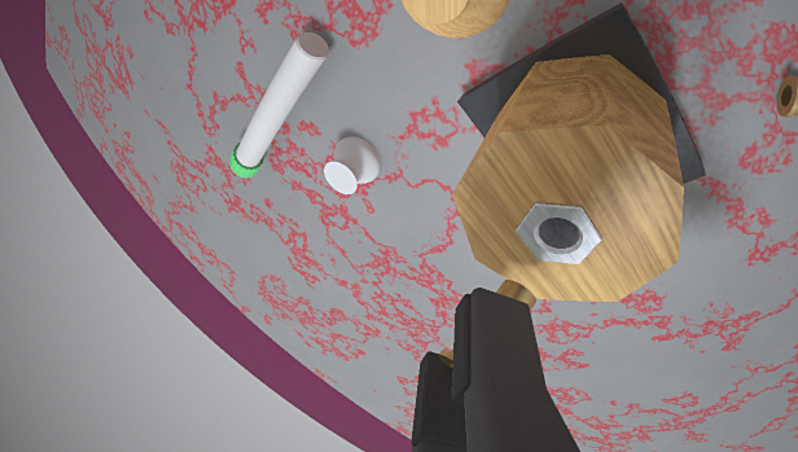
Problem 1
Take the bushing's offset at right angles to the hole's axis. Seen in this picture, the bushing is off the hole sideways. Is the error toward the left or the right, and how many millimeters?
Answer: Toward the left, 7 mm

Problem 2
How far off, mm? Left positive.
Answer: 7 mm

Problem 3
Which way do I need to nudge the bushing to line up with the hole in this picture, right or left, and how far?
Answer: Right, 7 mm

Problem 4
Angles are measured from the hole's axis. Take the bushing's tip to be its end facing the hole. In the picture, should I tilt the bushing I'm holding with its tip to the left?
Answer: Yes

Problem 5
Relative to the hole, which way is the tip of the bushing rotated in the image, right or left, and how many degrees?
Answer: Right, 17 degrees

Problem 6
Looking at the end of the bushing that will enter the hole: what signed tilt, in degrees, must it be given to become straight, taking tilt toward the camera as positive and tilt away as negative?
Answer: -13°

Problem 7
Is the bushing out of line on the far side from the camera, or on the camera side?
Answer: On the far side from the camera, 16 mm.

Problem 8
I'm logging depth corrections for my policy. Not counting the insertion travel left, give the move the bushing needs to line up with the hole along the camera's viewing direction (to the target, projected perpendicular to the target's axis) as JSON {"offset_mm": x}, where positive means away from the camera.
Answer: {"offset_mm": -16}
